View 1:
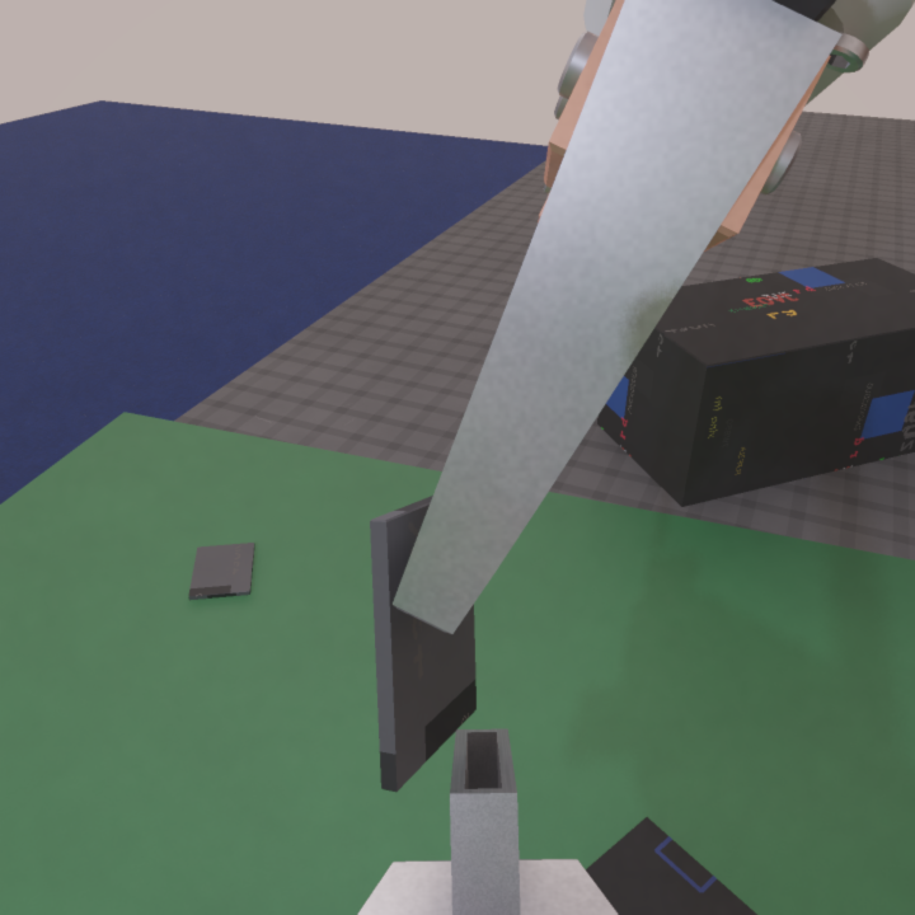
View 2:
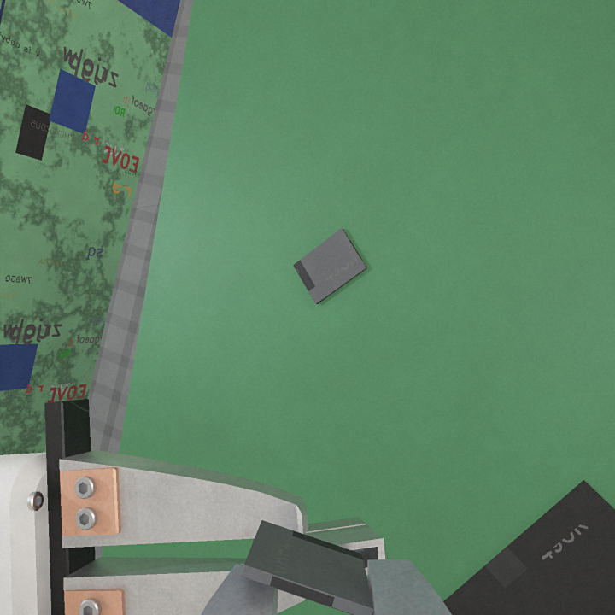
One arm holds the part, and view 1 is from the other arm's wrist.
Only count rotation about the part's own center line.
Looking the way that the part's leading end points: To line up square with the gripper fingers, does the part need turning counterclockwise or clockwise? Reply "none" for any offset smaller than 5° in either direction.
counterclockwise
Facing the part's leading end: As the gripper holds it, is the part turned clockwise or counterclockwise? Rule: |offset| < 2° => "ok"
counterclockwise
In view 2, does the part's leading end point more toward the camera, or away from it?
away
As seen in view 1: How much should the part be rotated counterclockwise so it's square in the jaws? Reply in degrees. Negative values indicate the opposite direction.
19.5
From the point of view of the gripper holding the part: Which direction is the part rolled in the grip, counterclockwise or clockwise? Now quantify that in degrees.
clockwise, 19.5°
